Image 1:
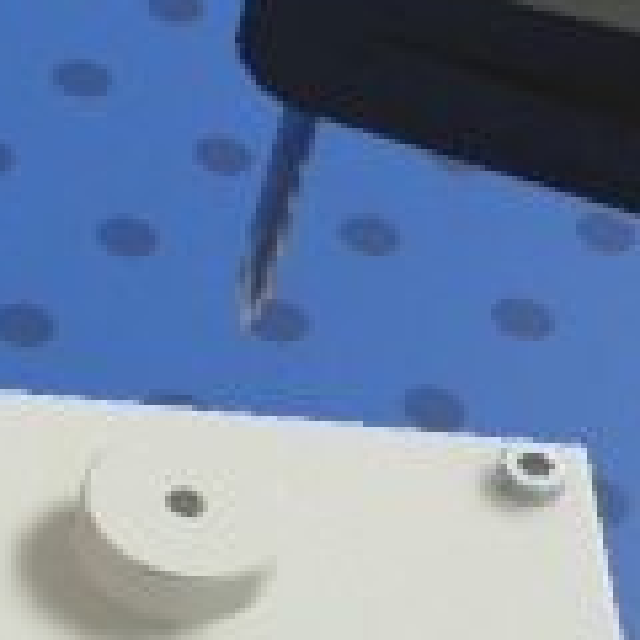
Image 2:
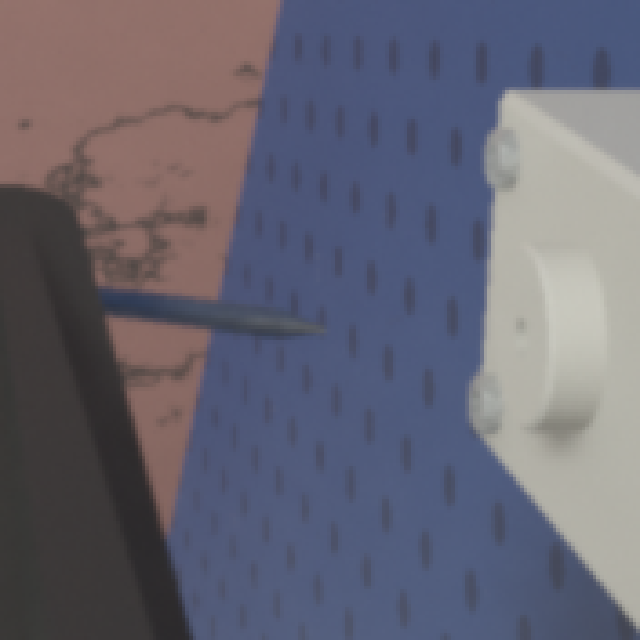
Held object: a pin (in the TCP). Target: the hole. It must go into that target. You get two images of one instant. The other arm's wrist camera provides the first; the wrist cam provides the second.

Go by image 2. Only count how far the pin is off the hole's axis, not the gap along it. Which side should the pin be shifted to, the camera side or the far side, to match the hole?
The far side, 1 mm.
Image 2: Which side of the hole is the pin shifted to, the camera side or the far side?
The camera side, 1 mm.
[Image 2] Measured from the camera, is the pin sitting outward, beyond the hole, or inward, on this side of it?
Inward
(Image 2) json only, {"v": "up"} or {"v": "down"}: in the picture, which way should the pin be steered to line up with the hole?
{"v": "down"}
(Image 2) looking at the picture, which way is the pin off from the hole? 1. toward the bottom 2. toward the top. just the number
2
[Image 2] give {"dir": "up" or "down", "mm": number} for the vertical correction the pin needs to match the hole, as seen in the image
{"dir": "down", "mm": 1}
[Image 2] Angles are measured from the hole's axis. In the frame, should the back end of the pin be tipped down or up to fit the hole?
down
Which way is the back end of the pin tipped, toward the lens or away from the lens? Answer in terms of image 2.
Toward the lens
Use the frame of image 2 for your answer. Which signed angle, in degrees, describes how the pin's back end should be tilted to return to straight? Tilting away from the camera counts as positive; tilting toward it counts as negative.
+4.9°
